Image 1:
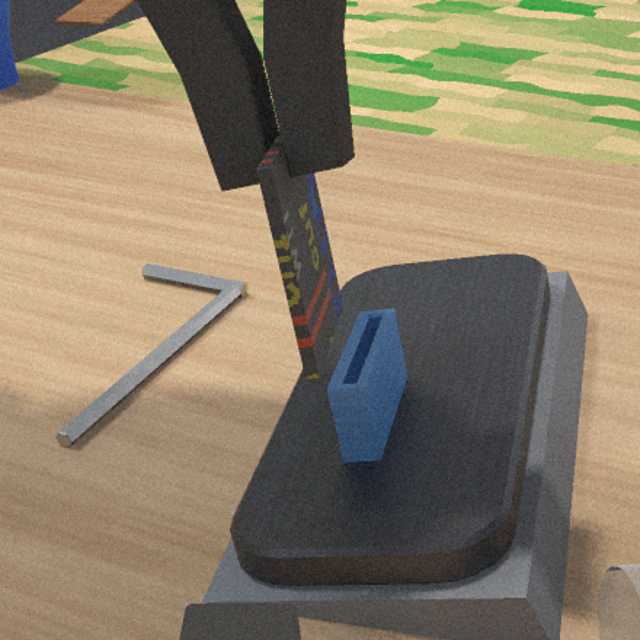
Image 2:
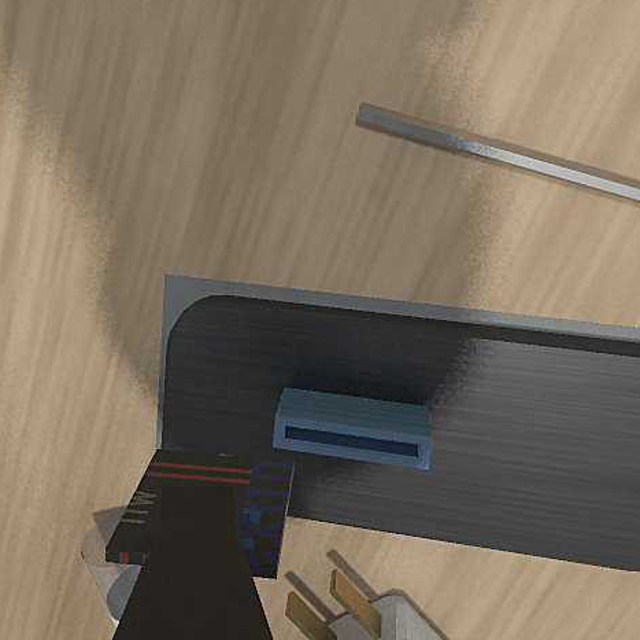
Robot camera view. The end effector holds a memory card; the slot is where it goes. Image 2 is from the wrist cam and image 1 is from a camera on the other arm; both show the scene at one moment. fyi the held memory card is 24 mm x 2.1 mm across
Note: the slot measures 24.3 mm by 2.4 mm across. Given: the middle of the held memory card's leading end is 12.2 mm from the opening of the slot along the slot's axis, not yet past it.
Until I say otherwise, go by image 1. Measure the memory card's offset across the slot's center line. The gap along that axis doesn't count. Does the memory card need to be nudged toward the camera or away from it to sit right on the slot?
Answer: Away from it
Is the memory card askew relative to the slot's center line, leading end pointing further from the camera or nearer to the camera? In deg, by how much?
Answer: nearer, 1.4°
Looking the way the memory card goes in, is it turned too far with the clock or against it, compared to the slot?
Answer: Against it
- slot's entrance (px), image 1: [362, 347]
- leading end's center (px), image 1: [325, 342]
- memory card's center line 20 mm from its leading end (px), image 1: [298, 219]
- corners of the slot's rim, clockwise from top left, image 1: [368, 315], [381, 314], [355, 382], [340, 383]
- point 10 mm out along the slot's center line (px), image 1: [351, 294]
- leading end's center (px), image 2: [224, 459]
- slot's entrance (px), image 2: [351, 442]
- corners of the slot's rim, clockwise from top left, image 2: [285, 426], [420, 446], [418, 458], [284, 438]
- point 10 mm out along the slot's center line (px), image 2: [349, 467]
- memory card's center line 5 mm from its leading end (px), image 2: [220, 472]
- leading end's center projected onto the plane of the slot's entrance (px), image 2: [236, 429]
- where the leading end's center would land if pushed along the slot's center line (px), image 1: [341, 411]
